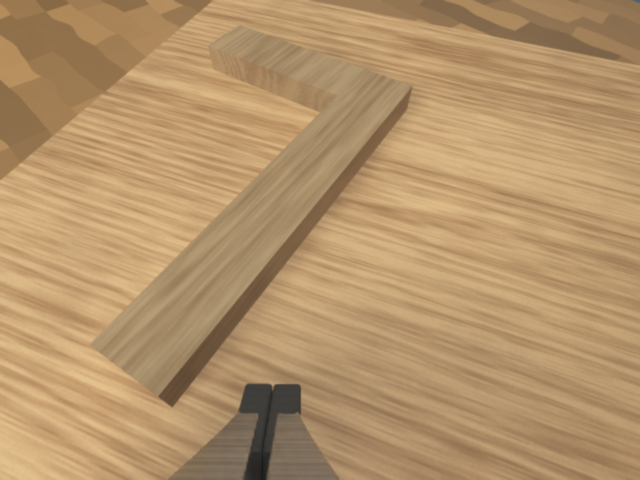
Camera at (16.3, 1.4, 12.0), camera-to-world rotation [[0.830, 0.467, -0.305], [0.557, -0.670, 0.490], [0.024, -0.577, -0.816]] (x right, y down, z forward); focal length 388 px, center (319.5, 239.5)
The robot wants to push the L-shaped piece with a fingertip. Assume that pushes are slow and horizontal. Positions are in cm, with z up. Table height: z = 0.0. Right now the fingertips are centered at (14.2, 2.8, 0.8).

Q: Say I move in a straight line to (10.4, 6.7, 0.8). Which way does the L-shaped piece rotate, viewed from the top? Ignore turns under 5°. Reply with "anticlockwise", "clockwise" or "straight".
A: clockwise
